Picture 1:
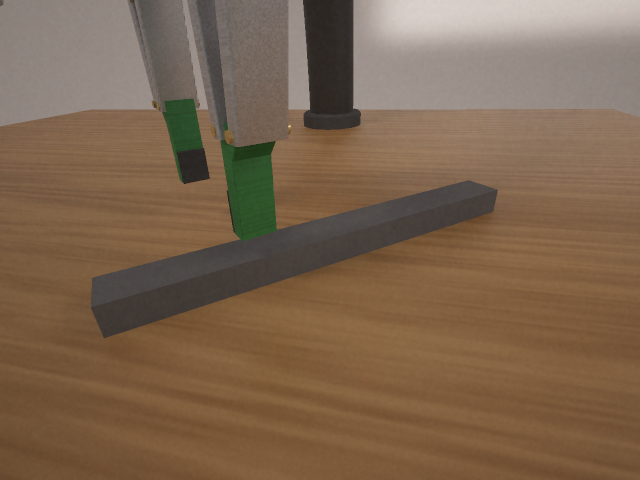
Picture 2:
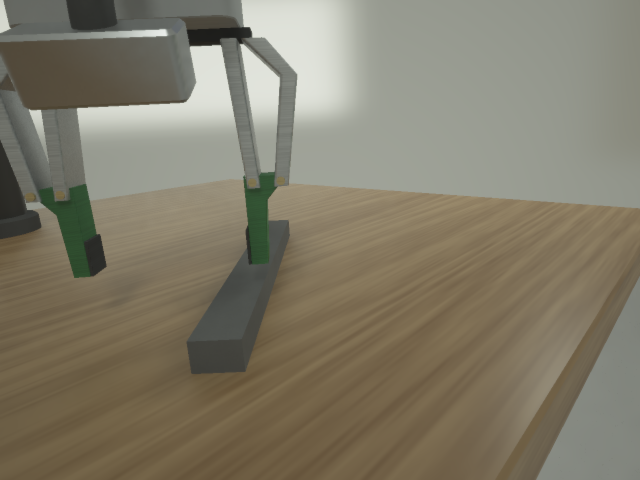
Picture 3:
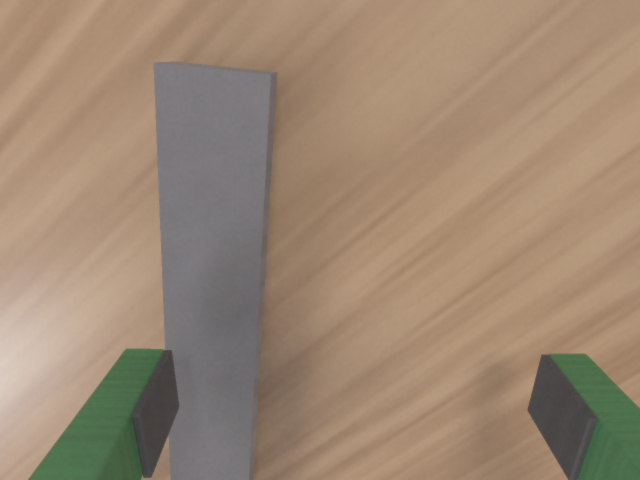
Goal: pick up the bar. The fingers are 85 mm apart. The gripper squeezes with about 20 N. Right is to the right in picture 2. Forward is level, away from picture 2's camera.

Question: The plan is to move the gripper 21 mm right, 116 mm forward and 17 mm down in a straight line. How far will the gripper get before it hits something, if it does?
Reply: All the way
